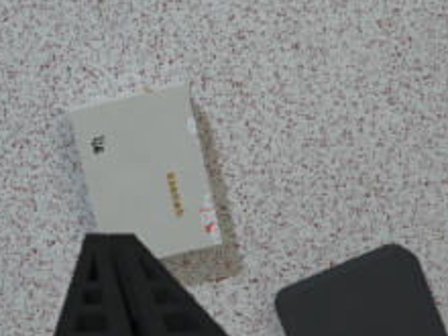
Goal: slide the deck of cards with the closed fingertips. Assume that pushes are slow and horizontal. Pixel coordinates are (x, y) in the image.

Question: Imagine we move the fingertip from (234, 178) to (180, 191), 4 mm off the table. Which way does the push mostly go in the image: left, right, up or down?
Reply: left

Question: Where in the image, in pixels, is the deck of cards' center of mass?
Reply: (143, 174)

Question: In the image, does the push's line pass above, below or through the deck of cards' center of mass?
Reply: Below it

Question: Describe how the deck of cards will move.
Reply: It slides, and turns clockwise by about 15° (seen from above).
